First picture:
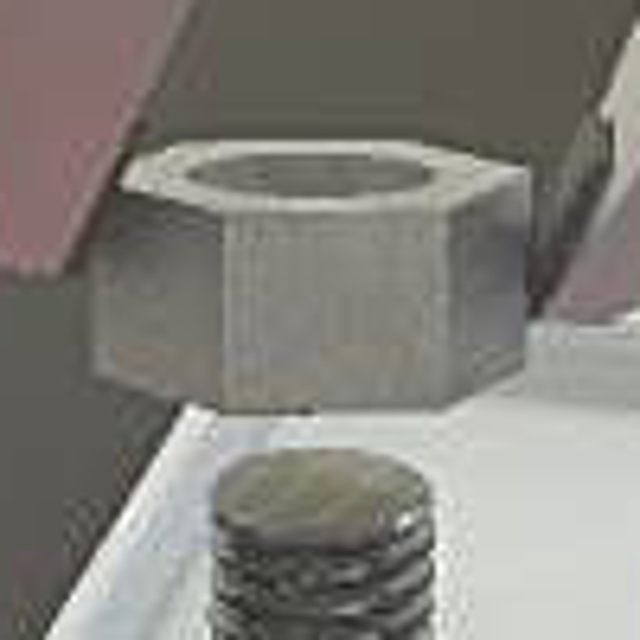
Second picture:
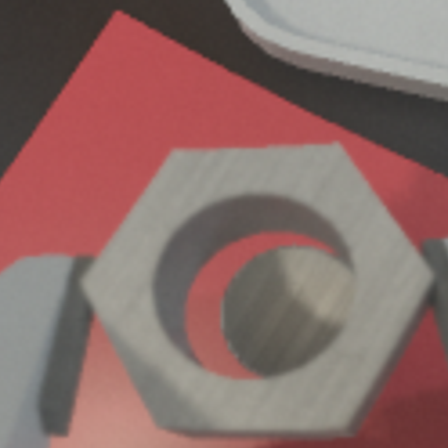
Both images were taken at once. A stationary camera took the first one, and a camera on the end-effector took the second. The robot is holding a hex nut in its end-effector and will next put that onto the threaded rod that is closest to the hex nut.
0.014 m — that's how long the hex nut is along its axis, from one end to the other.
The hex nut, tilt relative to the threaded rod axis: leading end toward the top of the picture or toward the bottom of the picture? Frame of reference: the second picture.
Down
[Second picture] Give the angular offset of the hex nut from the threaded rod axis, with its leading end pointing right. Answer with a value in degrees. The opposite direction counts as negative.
-1
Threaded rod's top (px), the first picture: x=322, y=487
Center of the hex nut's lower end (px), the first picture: x=310, y=373
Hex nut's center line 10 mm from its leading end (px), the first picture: x=311, y=227
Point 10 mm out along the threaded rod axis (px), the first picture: x=324, y=349
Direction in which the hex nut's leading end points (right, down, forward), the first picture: [0.00, 0.99, 0.14]
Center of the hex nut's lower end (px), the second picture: x=273, y=313
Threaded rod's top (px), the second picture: x=293, y=314
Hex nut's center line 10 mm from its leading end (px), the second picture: x=258, y=292
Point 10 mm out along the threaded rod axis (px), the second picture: x=280, y=312
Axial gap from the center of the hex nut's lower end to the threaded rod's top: 8.3 mm
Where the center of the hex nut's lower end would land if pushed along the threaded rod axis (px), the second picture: x=284, y=314
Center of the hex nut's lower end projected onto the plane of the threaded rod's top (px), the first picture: x=309, y=487
